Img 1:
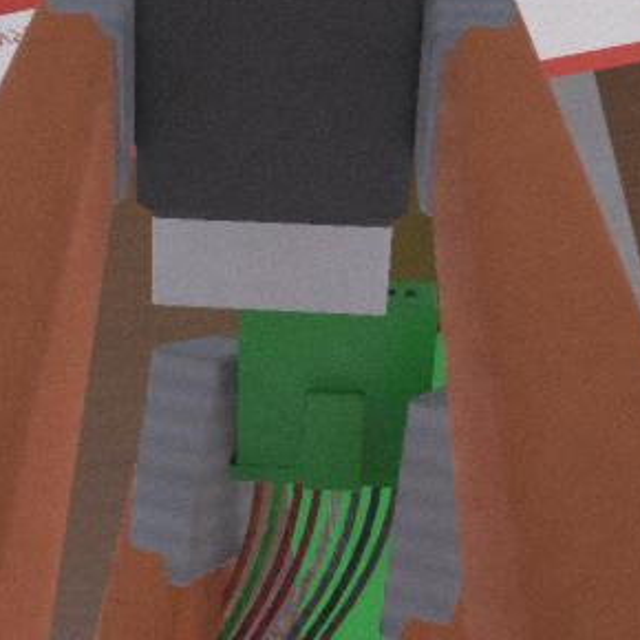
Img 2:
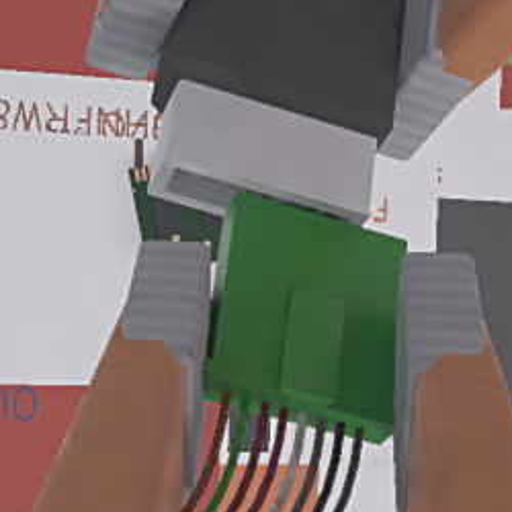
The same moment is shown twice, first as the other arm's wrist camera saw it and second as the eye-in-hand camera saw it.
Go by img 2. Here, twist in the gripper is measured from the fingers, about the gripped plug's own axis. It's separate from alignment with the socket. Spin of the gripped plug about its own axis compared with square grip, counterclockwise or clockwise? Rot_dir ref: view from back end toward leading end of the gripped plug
Clockwise

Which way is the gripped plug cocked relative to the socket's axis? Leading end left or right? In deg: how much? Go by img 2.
0°
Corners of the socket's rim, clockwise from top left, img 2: (176, 167), (351, 219), (335, 240), (163, 190)
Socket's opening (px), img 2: (257, 204)
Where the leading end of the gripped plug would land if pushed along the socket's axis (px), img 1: (338, 288)
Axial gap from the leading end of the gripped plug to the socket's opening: 0.2 mm
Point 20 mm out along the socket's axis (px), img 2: (232, 373)
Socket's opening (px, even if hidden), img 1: (269, 286)
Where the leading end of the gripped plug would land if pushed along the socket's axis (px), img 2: (316, 222)

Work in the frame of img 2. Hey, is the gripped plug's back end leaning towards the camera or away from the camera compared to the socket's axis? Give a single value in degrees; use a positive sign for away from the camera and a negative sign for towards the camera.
0
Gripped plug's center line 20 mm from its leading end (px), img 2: (296, 393)
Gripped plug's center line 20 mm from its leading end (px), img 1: (330, 452)
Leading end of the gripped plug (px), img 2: (316, 224)

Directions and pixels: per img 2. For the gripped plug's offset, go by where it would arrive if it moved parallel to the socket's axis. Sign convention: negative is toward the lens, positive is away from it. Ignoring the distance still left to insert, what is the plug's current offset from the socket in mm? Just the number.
1.9

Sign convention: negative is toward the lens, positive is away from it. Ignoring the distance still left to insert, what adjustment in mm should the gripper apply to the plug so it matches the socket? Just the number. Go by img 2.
-1.9
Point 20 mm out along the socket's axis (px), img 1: (263, 447)
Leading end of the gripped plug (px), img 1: (338, 290)
